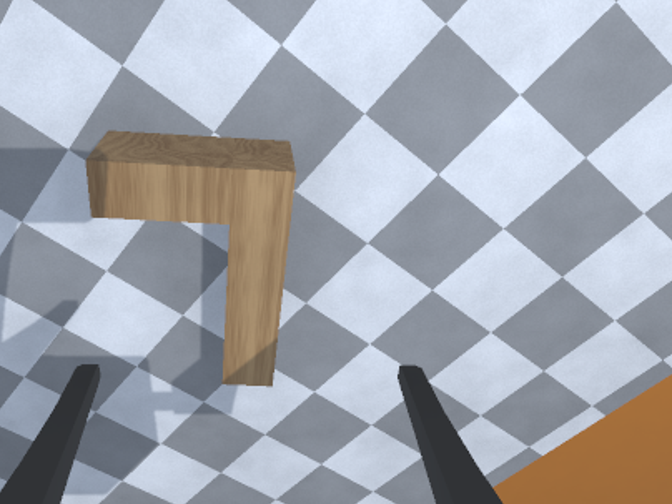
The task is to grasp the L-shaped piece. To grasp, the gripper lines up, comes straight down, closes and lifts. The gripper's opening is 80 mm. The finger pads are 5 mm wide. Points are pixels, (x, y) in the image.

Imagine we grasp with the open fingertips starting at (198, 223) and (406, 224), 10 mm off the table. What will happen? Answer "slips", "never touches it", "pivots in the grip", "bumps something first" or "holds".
holds
